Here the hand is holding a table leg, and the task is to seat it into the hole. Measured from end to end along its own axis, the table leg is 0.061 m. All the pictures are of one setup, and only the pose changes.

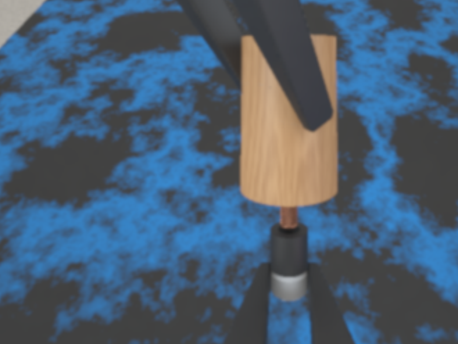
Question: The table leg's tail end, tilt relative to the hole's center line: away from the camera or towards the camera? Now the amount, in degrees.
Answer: 0°

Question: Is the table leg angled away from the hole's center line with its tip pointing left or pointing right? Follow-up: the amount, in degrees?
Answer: 0°

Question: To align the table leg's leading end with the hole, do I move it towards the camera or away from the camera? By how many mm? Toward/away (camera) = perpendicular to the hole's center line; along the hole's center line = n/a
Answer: 0.0 mm
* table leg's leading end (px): (289, 224)
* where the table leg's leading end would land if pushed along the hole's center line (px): (289, 229)

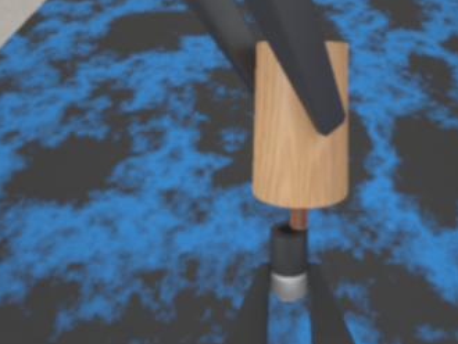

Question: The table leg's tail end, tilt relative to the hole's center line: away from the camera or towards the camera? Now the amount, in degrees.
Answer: 0°

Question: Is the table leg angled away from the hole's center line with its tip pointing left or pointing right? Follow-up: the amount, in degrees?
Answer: 1° left

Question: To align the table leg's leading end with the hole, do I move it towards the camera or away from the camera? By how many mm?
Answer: 2.1 mm towards
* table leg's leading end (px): (299, 225)
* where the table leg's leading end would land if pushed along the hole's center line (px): (299, 226)

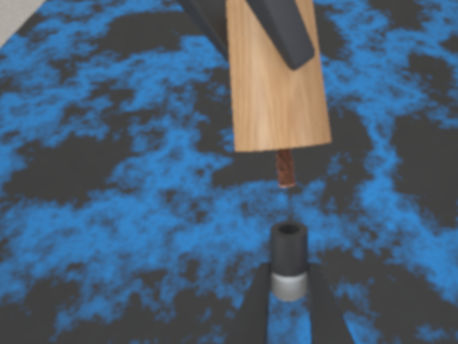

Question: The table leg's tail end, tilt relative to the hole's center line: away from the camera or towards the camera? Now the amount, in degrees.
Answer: 11° away

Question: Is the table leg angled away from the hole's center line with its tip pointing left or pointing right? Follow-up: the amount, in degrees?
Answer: 5° right

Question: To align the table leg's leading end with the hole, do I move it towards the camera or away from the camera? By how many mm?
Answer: 1.3 mm towards
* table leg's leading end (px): (287, 185)
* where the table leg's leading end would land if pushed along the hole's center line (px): (287, 227)

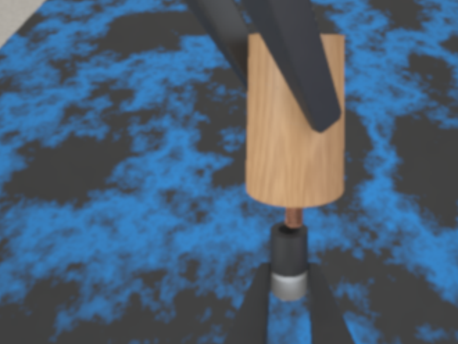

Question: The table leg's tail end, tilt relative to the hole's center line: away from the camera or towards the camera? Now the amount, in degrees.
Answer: 2° towards

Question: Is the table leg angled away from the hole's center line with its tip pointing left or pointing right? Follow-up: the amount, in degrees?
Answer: 0°

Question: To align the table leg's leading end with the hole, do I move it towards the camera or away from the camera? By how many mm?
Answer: 0.3 mm away
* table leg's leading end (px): (294, 223)
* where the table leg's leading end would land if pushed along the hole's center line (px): (294, 229)

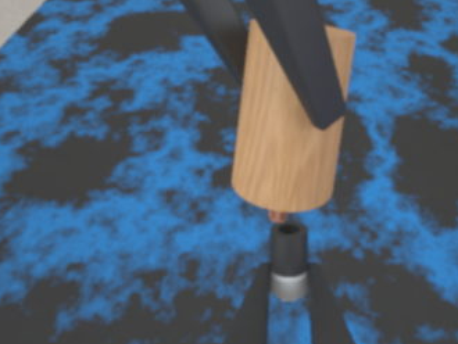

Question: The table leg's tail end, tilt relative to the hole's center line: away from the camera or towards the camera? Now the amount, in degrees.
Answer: 10° towards

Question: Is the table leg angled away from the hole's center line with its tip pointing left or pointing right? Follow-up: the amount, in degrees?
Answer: 7° left

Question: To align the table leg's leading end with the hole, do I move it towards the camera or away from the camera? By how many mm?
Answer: 1.9 mm away
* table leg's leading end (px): (277, 217)
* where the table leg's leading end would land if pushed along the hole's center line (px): (277, 231)

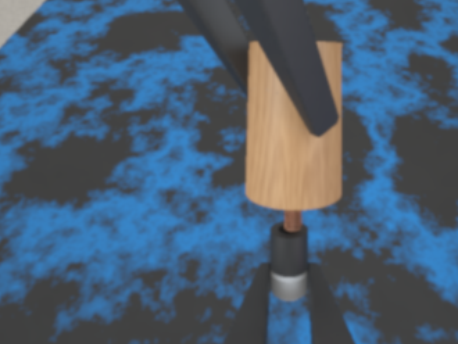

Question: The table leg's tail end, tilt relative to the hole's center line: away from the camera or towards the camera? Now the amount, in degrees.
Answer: 0°

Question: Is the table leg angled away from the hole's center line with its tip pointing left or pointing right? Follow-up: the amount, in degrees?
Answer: 1° left

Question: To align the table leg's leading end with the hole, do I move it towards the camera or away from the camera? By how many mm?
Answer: 0.8 mm towards
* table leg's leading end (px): (293, 227)
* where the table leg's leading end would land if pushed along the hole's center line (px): (293, 227)

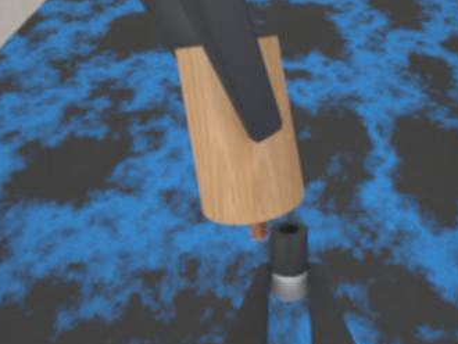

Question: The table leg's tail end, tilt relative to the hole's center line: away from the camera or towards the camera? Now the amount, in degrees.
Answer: 3° towards

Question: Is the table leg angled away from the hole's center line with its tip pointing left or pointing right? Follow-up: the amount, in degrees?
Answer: 7° right

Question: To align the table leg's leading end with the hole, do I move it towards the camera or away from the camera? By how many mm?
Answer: 5.2 mm away
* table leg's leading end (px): (260, 235)
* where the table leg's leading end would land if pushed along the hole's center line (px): (260, 237)

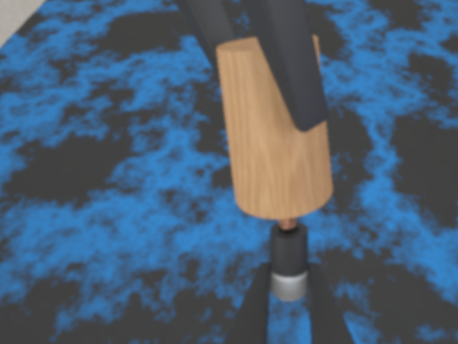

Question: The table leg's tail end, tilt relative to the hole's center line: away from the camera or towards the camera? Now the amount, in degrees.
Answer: 10° towards

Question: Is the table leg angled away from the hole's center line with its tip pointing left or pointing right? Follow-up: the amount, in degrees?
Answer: 5° right

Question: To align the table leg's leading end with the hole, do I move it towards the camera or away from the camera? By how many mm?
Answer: 1.2 mm towards
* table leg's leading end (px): (287, 223)
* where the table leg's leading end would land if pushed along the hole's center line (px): (287, 227)
